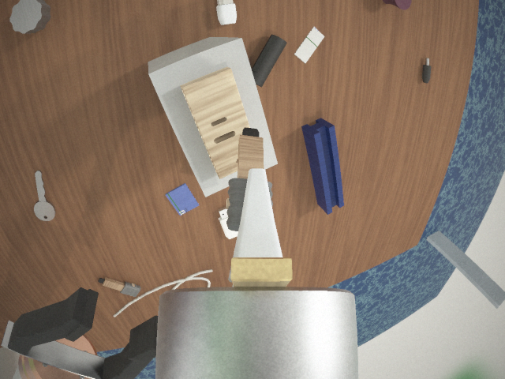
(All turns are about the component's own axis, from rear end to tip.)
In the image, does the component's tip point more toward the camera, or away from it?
away
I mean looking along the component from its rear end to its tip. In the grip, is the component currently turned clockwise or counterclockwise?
clockwise
